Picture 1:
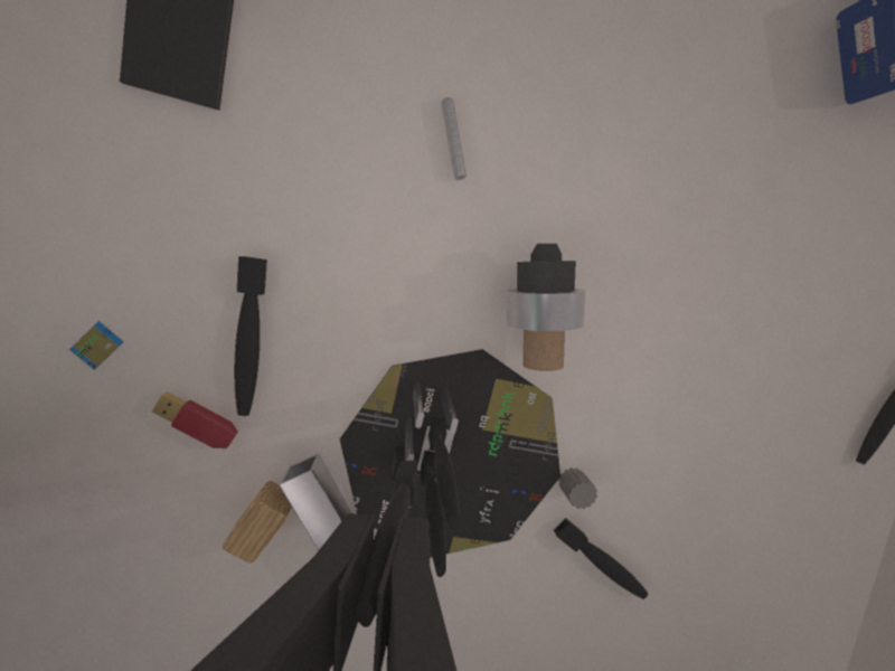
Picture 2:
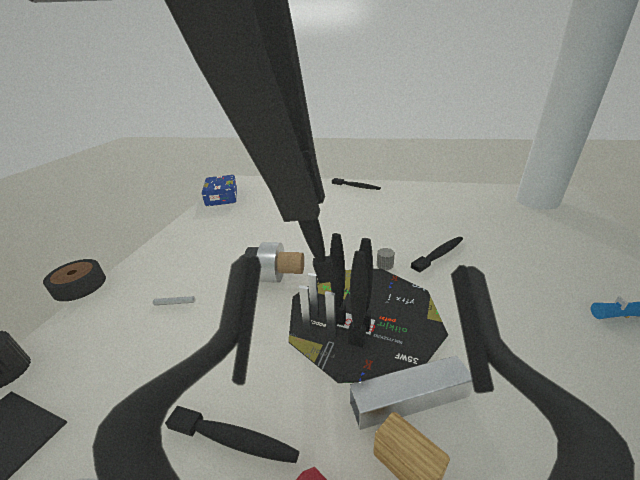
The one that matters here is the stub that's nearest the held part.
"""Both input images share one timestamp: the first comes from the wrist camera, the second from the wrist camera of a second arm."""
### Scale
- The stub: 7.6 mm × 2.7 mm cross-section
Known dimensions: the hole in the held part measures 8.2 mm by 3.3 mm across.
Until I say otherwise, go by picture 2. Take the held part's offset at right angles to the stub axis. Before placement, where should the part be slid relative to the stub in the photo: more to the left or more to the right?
It should be slid more to the right.

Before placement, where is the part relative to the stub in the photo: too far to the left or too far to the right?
It's too far to the left.

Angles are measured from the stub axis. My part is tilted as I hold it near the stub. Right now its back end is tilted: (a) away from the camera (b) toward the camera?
b

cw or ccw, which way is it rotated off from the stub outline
ccw

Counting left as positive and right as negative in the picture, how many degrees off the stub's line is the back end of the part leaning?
11°

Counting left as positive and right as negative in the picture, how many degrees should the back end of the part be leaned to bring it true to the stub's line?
-11°

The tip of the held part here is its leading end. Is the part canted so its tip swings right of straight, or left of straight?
Right

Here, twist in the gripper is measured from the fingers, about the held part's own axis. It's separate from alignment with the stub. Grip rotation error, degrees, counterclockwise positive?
+9°

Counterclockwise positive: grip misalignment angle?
+9°

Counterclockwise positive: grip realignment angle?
-9°
